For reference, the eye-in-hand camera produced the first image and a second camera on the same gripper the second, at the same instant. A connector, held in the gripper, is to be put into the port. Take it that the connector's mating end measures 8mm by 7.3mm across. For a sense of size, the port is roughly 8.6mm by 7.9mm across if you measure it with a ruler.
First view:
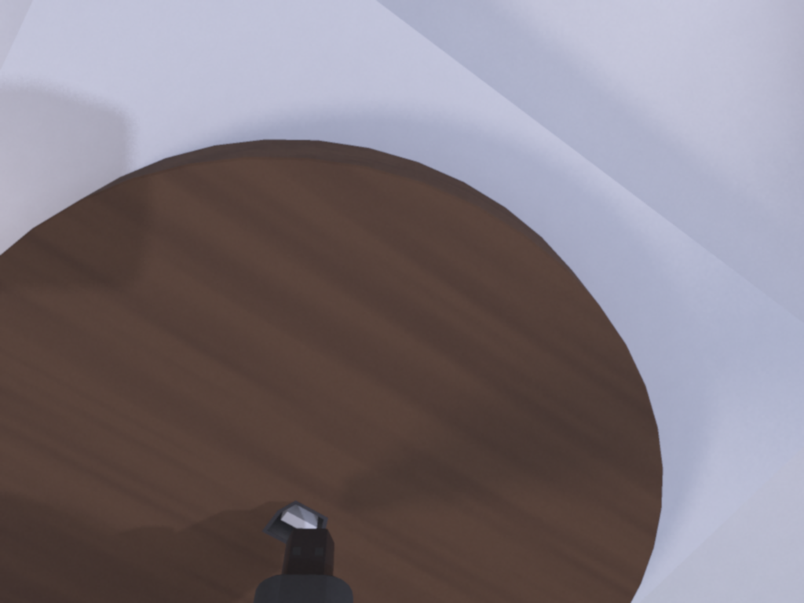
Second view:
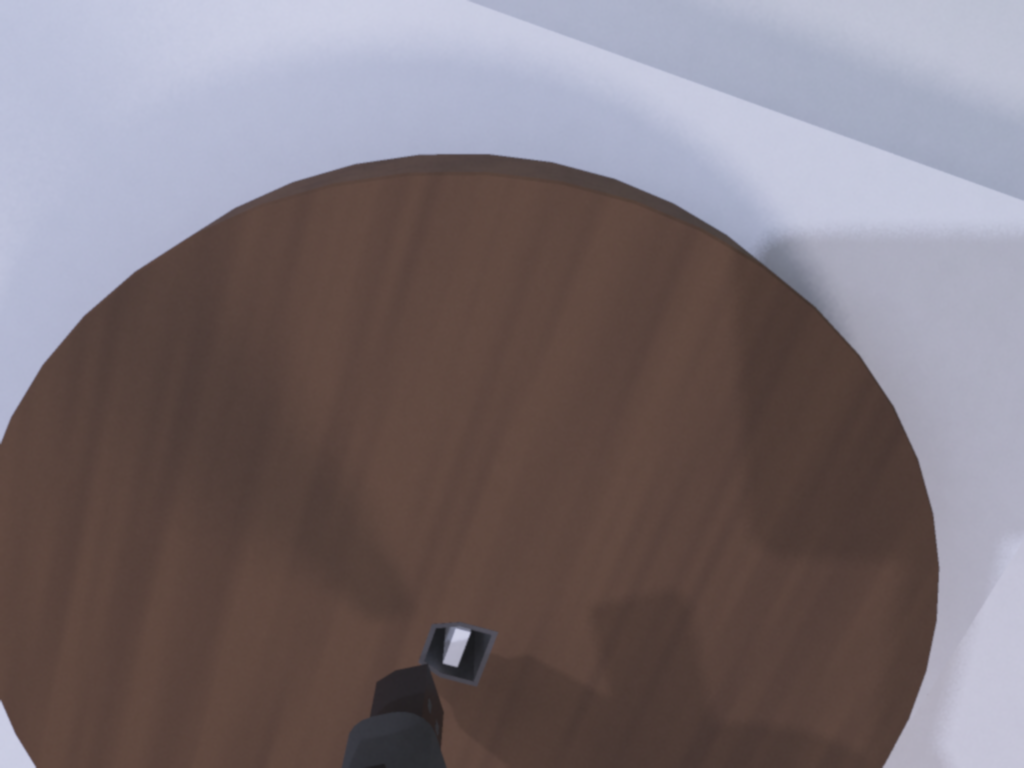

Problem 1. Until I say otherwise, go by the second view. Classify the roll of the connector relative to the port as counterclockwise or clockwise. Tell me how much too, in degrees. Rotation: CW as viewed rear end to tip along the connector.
Counterclockwise, 32°
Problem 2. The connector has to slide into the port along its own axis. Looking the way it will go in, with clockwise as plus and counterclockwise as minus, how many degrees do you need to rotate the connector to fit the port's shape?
+32°
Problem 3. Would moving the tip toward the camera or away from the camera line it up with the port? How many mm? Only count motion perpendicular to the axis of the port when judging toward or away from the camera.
Away, 1.3 mm
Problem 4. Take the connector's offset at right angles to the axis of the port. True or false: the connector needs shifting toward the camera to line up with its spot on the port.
False
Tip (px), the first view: (310, 544)
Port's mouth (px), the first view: (298, 526)
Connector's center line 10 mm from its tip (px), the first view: (305, 589)
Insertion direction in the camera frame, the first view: [-0.02, -0.37, 0.93]
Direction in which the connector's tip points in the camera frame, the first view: [-0.04, -0.37, 0.93]
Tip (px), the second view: (409, 692)
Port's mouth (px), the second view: (456, 651)
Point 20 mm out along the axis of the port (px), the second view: (450, 755)
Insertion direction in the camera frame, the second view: [-0.02, -0.37, 0.93]
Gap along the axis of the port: 10.8 mm
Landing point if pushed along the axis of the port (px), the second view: (415, 640)
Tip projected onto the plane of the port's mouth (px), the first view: (316, 504)
